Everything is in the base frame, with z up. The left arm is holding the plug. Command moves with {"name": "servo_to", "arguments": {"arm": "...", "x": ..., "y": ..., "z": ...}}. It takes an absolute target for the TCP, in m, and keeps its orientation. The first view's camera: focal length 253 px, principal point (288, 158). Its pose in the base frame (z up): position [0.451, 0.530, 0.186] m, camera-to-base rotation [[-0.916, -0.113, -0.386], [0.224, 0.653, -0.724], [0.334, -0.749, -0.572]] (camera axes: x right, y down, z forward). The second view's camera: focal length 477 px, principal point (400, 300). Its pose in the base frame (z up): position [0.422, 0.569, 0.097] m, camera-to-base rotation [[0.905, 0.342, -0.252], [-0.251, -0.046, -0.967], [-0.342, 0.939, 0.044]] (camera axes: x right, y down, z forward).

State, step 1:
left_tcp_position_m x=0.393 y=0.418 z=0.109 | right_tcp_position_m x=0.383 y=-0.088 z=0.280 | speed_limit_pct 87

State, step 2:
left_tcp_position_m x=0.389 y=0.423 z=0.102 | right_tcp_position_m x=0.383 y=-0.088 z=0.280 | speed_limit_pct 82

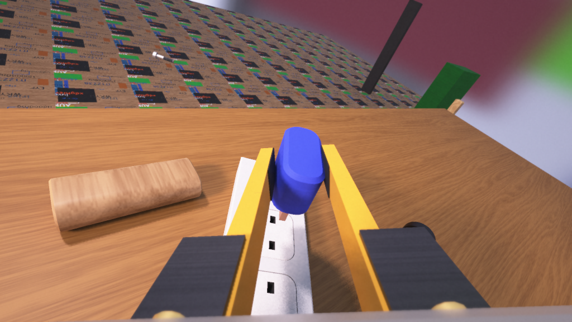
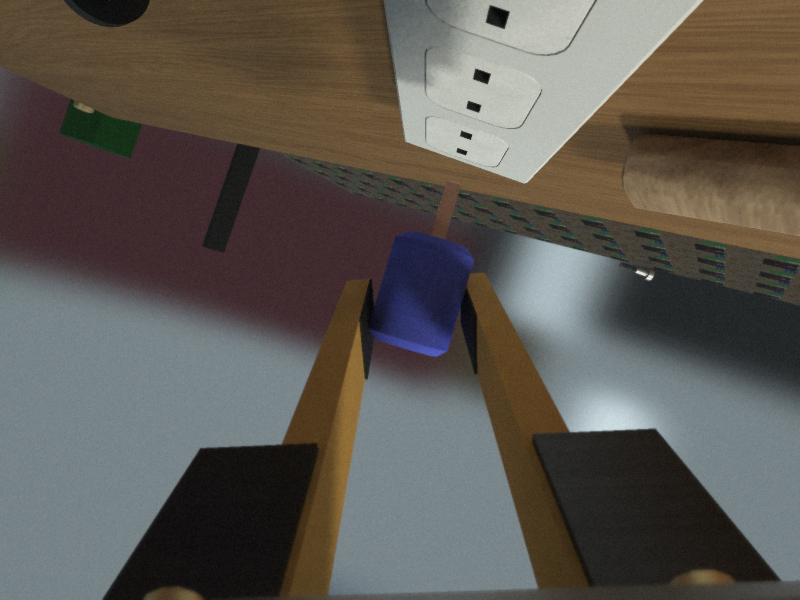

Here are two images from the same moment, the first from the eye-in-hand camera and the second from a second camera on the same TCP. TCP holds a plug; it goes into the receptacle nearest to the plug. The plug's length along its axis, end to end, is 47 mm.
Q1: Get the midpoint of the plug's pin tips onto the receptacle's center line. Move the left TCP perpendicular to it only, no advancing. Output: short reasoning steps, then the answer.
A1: Now at x=0.389 y=0.423 z=0.102
Move by x=-0.002 y=0.001 z=0.000
x: 0.389 - 0.002 = 0.387
y: 0.423 + 0.001 = 0.424
z: 0.102 + 0.000 = 0.102
=> {"name": "servo_to", "arguments": {"arm": "left", "x": 0.387, "y": 0.424, "z": 0.102}}
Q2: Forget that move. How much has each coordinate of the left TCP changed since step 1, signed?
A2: x=-0.004 y=0.005 z=-0.007
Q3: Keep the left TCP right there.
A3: {"name": "servo_to", "arguments": {"arm": "left", "x": 0.389, "y": 0.423, "z": 0.102}}
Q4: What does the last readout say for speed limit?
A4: 82%
